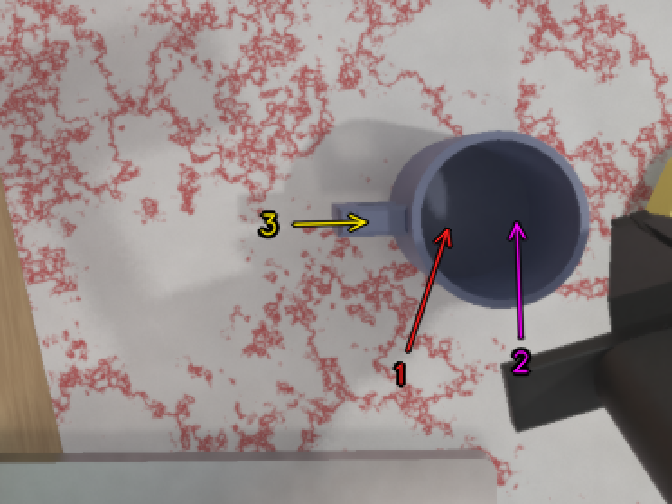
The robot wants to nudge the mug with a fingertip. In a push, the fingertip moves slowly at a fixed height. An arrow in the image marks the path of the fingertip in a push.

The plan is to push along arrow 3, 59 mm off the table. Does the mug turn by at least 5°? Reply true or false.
false

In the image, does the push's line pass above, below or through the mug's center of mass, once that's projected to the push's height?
Through it

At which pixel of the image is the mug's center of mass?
(462, 214)

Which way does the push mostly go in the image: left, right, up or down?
right

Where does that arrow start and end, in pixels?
From (294, 224) to (364, 222)
